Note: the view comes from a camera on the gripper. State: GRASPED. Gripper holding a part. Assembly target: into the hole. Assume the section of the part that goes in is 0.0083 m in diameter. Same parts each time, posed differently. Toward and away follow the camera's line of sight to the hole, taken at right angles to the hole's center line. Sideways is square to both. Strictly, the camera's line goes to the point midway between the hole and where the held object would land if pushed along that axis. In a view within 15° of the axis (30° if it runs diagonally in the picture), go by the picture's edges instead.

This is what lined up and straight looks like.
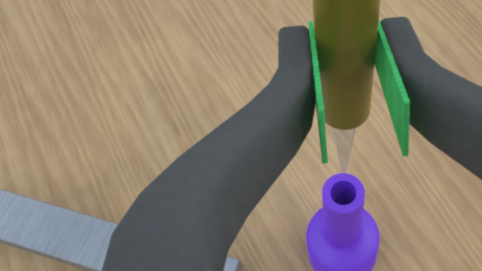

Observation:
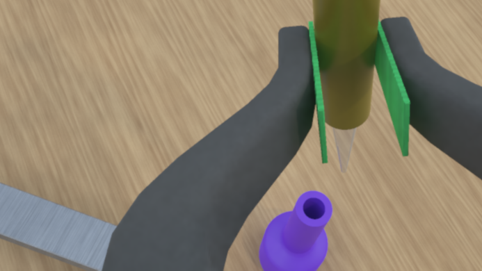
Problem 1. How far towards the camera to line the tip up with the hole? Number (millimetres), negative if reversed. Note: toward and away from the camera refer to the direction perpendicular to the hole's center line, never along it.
-3.9
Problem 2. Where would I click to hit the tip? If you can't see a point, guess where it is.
[343, 170]
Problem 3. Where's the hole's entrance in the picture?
[314, 208]
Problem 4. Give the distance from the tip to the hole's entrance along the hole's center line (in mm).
48.5 mm

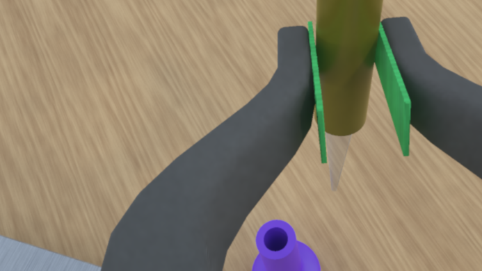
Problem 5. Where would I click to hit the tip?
[334, 189]
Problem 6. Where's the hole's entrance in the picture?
[275, 239]
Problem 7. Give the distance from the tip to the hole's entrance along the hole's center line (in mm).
38.2 mm

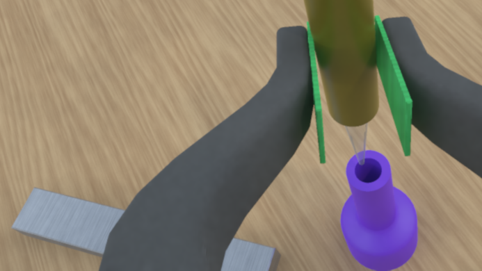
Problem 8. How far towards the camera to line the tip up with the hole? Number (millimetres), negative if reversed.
-0.3
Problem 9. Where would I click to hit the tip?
[361, 162]
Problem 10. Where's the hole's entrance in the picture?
[368, 170]
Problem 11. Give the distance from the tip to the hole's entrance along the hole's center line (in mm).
7.2 mm

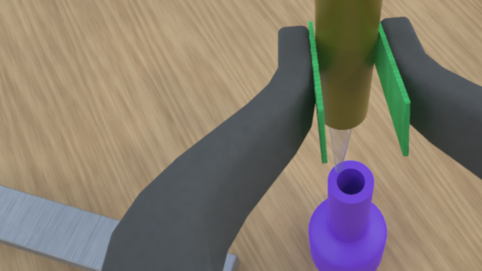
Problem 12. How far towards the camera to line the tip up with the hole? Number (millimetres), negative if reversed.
2.7
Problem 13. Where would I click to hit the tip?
[338, 170]
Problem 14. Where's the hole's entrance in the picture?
[350, 181]
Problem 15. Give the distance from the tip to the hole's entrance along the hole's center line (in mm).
1.7 mm

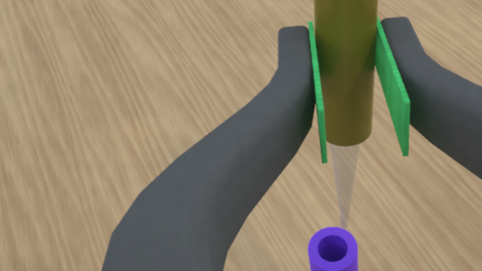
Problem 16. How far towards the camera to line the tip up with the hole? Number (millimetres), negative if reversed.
2.5
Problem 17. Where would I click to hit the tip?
[344, 226]
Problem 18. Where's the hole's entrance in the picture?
[332, 248]
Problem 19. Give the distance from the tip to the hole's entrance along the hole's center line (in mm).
7.6 mm
